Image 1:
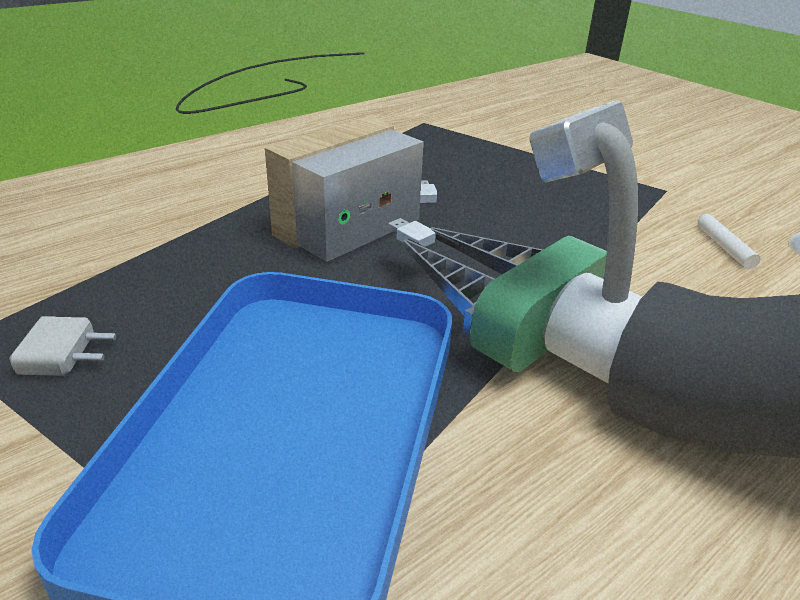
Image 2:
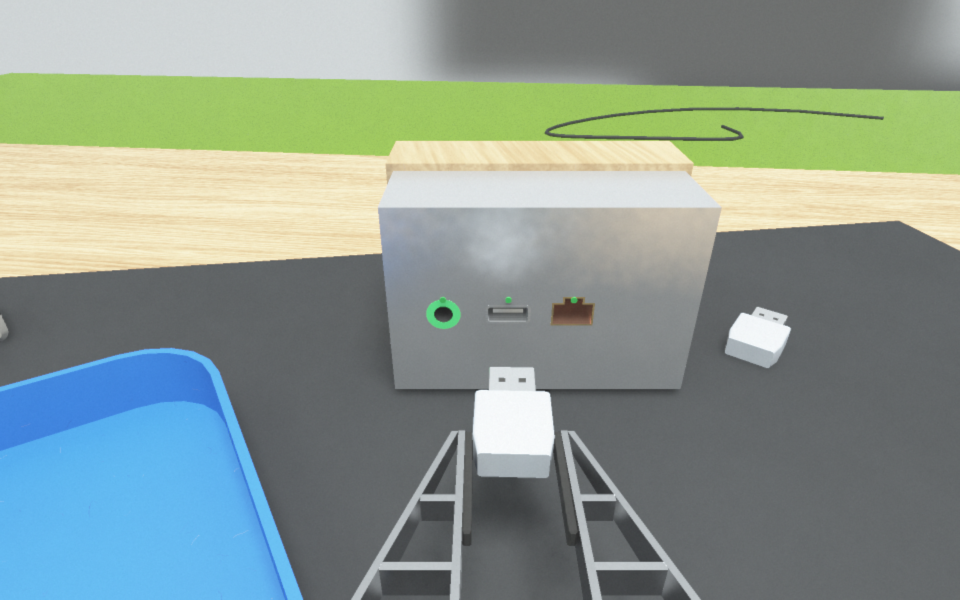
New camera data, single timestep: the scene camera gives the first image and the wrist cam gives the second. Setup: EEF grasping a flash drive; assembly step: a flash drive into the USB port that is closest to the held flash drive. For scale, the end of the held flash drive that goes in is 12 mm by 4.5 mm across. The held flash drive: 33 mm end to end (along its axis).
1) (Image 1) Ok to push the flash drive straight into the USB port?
Yes. It's lined up and straight, so push it straight in.

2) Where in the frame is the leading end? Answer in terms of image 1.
(394, 223)

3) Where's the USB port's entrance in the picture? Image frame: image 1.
(365, 208)

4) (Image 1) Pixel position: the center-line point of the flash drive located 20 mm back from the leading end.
(413, 234)

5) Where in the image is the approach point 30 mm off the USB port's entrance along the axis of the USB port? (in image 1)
(394, 222)

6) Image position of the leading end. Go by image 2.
(511, 373)

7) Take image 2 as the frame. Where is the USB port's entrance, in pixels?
(508, 314)

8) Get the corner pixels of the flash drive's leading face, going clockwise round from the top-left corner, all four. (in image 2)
(489, 366), (534, 367), (533, 380), (489, 379)

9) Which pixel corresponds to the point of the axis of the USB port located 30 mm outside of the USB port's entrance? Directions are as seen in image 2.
(512, 372)

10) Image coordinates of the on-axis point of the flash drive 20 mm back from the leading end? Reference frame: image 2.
(512, 425)

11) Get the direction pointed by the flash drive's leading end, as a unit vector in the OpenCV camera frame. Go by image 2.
[0.04, -0.52, 0.85]

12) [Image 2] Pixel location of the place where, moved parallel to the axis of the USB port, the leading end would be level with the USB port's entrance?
(507, 314)

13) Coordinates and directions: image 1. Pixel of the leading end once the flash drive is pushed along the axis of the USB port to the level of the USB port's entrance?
(364, 208)

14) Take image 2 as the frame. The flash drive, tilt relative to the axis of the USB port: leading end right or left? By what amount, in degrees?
2° right

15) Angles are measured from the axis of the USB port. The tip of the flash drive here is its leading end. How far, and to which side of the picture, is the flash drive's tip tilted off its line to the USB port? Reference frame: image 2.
2° to the right
